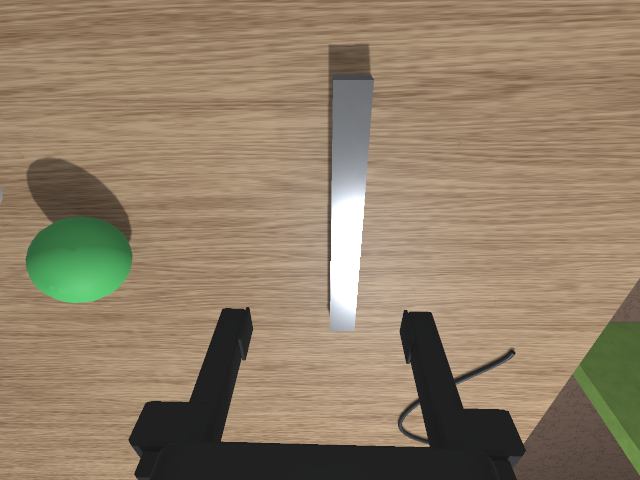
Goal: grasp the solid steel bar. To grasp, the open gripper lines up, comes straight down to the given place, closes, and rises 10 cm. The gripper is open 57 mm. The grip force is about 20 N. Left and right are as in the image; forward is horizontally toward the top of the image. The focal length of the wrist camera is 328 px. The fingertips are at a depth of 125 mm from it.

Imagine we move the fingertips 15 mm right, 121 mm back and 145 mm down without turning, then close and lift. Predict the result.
It swings in the fingers, since they grip too far from its center of mass.

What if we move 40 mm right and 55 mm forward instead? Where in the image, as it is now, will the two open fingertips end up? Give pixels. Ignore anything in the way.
[369, 188] and [574, 189]

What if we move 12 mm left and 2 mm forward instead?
[218, 314] and [369, 316]

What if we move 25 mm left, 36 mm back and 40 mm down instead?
[228, 305] and [332, 307]

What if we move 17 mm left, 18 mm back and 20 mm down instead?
[228, 309] and [351, 311]
